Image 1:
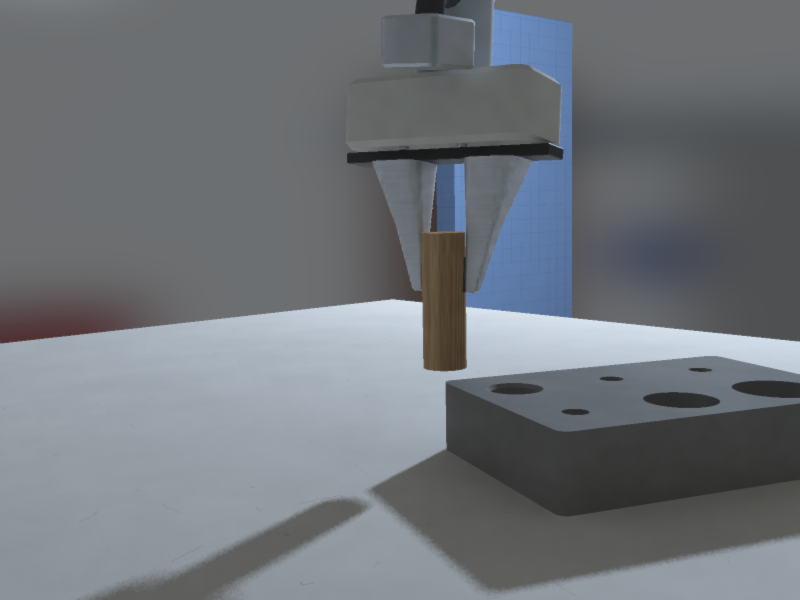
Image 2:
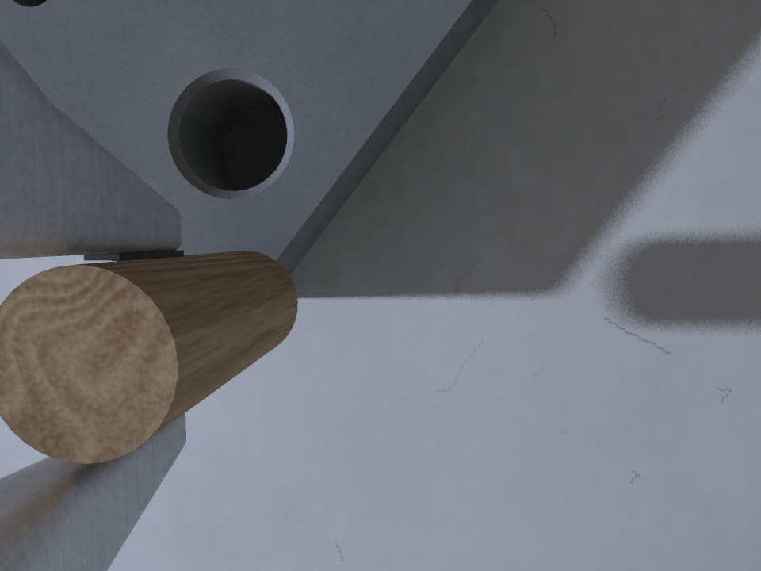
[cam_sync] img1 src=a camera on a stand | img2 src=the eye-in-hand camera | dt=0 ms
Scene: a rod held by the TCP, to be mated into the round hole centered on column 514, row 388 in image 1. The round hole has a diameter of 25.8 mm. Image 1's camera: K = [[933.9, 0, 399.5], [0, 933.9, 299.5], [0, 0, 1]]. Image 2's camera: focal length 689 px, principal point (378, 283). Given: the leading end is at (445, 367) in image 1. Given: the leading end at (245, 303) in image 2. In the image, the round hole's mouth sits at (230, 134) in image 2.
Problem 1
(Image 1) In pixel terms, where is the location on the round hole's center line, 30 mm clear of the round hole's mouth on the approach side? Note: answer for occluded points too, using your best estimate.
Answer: (514, 331)

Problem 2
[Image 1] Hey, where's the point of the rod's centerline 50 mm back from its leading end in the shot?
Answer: (443, 274)

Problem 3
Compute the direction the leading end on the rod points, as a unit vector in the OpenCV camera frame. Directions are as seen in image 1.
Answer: [0.02, 0.99, 0.11]

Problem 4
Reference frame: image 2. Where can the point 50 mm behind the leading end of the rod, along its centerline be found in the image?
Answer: (155, 337)

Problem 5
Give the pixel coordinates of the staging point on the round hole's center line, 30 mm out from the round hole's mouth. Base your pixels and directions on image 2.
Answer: (184, 110)

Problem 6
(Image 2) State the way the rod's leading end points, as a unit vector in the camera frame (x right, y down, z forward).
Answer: [0.07, -0.07, 0.99]

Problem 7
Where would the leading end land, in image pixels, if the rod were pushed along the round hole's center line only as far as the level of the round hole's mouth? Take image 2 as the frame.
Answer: (256, 299)

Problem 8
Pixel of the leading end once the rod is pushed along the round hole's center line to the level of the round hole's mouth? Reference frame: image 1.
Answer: (445, 384)

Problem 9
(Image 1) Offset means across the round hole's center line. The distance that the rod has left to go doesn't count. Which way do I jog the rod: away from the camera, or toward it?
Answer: toward

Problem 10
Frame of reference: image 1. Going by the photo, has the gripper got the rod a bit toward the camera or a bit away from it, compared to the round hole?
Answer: A bit away from the camera, 12 mm.

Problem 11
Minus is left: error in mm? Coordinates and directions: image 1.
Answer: -37 mm

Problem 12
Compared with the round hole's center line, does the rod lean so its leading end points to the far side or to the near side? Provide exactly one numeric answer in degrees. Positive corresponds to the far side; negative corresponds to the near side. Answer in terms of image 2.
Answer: 0.0

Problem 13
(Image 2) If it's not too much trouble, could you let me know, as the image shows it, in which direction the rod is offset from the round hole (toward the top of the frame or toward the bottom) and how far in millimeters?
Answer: Toward the bottom of the frame, 38 mm

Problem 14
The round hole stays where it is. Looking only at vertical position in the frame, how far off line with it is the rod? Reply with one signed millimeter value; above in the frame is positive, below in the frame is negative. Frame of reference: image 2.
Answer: -38 mm
